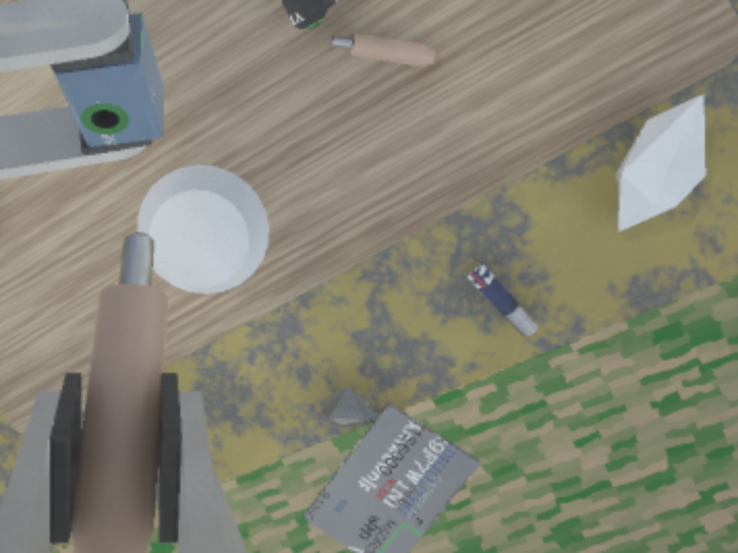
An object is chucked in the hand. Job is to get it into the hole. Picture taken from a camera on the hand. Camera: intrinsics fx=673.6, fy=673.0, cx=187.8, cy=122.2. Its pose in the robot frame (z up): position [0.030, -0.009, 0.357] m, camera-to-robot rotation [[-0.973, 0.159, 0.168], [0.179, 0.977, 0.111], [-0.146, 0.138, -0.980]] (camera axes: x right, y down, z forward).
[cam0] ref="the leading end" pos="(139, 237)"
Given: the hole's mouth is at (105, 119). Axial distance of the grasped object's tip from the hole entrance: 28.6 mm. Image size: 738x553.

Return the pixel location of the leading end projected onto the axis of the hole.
(95, 243)
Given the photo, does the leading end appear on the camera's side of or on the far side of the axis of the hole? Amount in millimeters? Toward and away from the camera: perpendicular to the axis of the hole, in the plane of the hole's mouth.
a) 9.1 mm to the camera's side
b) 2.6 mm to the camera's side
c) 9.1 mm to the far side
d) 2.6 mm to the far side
b
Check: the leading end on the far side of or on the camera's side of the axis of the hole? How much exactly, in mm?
2.6 mm to the camera's side
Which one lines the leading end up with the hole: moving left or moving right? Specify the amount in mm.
7.7 mm left
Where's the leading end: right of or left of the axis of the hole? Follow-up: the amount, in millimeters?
7.7 mm right
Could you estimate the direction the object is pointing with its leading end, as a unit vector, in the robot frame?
[-0.07, -0.71, -0.70]
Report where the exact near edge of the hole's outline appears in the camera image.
(105, 109)
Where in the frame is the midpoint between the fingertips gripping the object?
(120, 418)
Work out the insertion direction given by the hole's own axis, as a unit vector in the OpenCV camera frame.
[-0.02, -0.77, 0.64]
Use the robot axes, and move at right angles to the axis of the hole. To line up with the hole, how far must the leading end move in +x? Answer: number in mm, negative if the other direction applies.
+8.1
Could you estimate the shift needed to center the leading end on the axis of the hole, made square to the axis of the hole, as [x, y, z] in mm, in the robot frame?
[8.1, -0.1, 0.1]
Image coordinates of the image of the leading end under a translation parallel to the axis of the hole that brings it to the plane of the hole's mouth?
(143, 113)
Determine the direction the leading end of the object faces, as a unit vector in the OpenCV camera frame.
[0.04, -0.80, 0.60]
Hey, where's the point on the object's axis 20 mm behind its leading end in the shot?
(128, 352)
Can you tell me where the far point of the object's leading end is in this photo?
(138, 242)
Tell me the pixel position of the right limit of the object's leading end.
(150, 238)
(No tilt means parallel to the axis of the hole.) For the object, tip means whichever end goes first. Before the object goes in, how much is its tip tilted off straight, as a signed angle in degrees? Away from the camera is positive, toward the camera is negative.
-3°
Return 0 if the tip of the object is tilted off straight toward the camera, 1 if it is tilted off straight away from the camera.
0
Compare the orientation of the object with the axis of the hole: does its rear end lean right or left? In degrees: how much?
3° left
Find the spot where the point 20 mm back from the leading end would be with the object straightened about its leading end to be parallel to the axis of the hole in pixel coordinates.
(135, 349)
